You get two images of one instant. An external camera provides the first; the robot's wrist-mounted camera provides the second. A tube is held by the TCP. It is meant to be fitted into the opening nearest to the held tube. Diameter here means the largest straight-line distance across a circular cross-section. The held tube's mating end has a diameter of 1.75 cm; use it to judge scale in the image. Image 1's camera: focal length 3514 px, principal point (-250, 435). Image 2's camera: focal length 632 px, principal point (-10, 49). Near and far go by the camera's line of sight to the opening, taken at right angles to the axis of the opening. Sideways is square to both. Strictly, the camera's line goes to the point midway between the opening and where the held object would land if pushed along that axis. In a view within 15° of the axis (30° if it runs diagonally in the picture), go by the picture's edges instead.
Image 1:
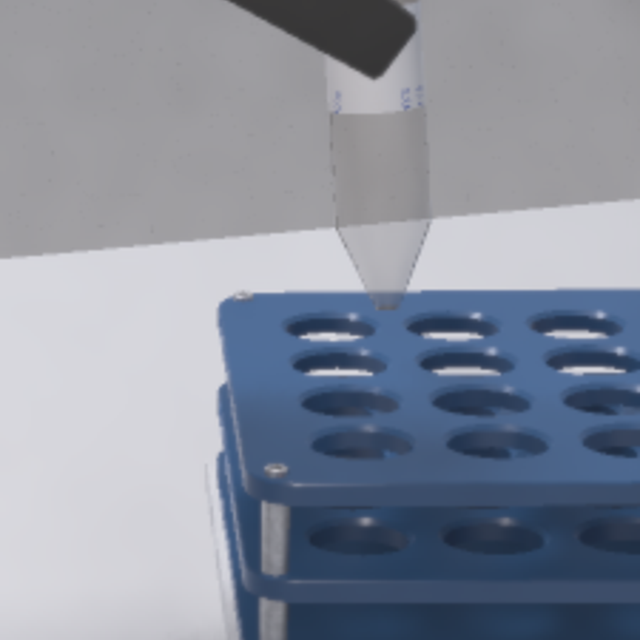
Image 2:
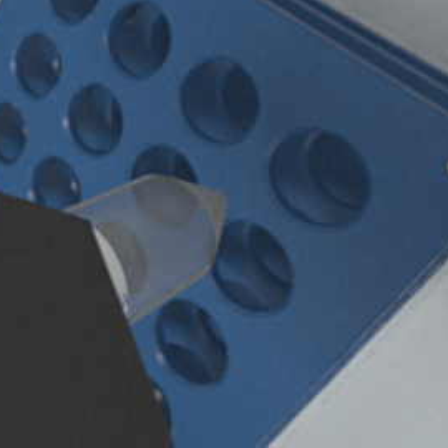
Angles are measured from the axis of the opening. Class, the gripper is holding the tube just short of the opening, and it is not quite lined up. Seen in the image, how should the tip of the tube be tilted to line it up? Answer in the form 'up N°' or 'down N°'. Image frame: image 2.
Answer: down 6°
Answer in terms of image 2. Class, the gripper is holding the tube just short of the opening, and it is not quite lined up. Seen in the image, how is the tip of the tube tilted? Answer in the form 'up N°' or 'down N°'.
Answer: up 6°
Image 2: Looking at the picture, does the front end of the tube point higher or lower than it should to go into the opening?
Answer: higher
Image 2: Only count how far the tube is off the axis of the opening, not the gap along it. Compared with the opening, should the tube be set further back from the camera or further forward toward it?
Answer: Further forward
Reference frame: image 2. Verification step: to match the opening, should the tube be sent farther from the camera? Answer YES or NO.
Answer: NO
